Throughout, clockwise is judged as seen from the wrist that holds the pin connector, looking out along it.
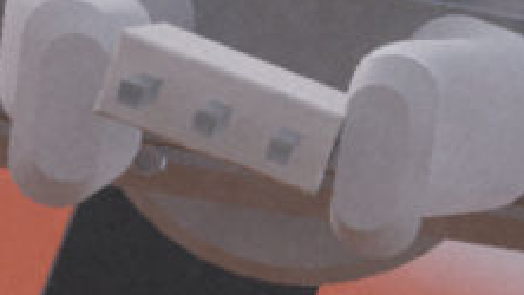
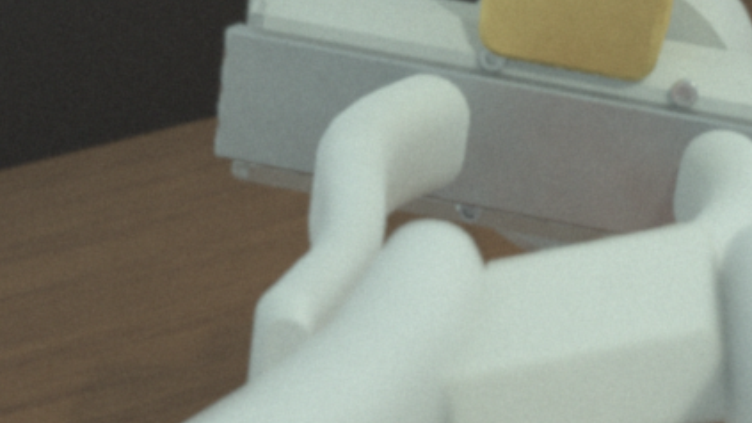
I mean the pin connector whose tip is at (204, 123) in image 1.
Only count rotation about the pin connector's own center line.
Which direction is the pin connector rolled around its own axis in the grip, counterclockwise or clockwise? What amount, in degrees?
12° counterclockwise
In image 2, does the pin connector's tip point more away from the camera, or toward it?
away
